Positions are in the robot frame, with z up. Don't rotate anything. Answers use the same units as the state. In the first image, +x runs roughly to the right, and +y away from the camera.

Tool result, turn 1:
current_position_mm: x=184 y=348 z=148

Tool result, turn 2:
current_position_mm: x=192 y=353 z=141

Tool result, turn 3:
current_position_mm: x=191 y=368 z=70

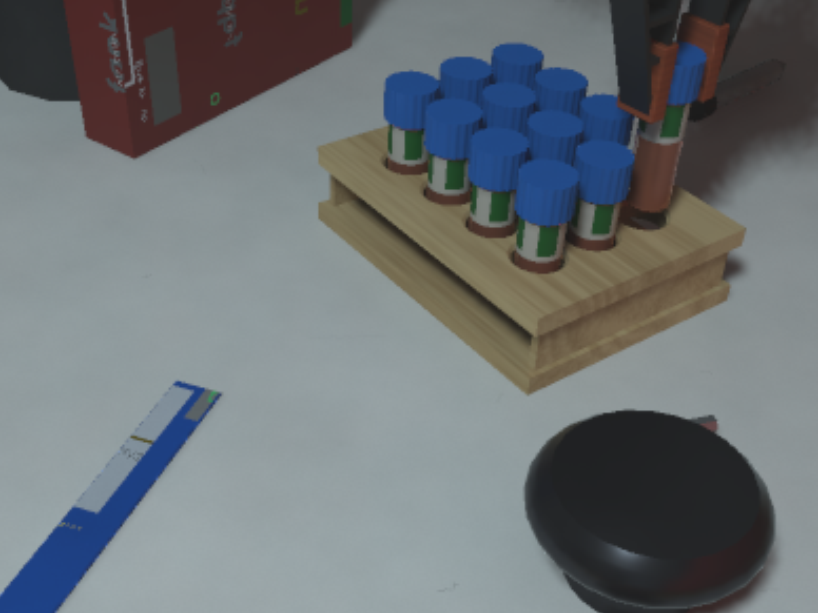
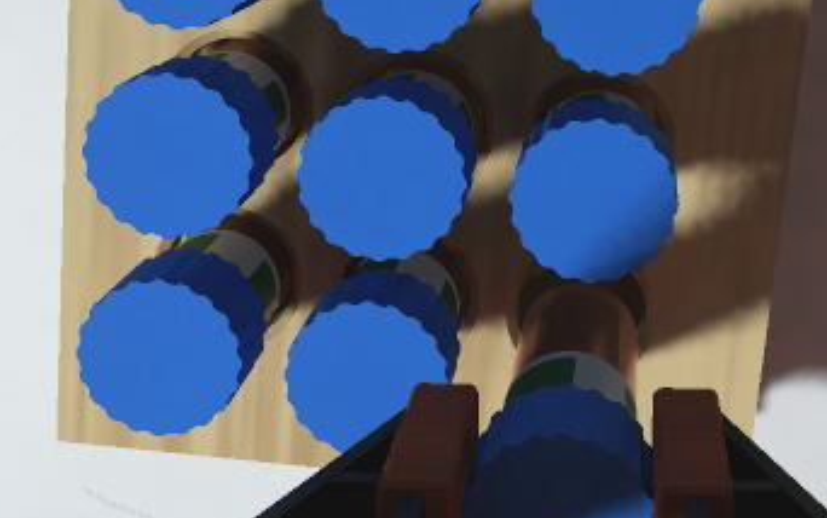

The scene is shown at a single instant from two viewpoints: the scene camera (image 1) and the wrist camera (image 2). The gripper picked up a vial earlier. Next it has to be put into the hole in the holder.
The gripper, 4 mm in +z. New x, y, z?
x=191 y=368 z=74

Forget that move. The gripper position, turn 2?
x=192 y=353 z=141
